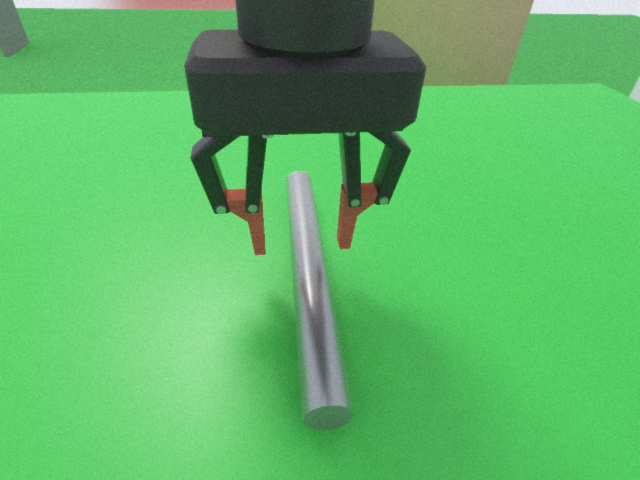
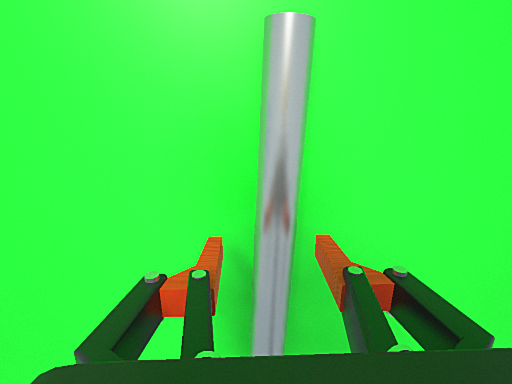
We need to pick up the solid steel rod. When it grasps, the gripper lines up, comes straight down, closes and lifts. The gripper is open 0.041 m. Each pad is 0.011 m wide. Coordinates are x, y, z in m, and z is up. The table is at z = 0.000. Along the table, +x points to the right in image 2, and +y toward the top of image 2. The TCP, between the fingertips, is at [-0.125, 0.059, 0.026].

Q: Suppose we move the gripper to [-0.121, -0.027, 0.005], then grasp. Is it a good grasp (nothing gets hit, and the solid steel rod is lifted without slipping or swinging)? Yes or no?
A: No
